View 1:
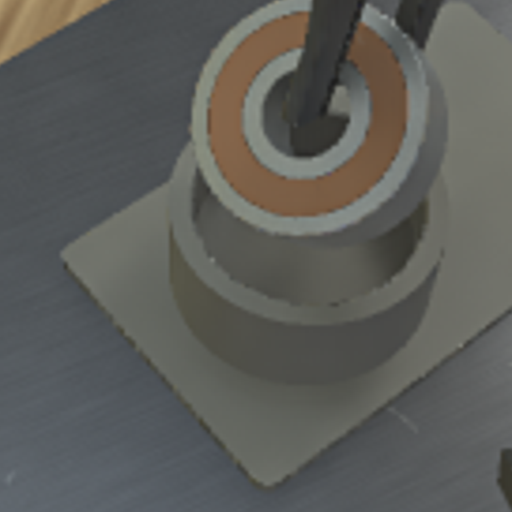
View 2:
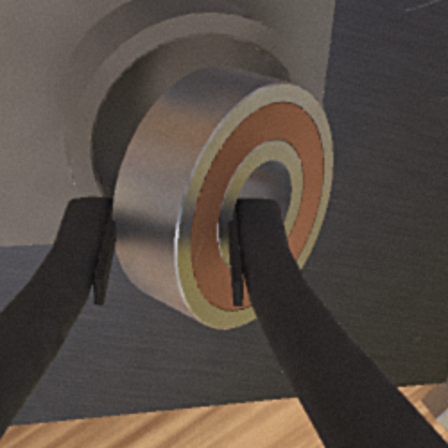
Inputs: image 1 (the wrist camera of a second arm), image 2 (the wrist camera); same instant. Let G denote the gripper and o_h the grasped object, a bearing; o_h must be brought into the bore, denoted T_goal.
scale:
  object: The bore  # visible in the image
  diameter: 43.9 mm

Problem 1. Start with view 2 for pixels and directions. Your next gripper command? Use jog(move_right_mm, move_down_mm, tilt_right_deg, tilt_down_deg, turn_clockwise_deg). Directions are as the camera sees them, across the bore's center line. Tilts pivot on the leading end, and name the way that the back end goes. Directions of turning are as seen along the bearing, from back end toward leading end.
jog(5.0, -0.9, -33, -1, 0)
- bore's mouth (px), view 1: (309, 201)
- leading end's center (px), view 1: (332, 130)
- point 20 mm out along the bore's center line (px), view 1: (317, 138)
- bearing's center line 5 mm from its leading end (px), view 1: (323, 124)
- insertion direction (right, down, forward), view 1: [0.05, 0.54, 0.84]
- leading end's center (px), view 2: (200, 182)
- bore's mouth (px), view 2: (202, 142)
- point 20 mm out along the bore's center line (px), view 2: (232, 181)
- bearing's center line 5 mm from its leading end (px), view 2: (221, 190)
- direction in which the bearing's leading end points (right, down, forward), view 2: [-0.73, -0.20, 0.65]
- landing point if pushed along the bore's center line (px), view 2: (177, 148)
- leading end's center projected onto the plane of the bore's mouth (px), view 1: (324, 184)
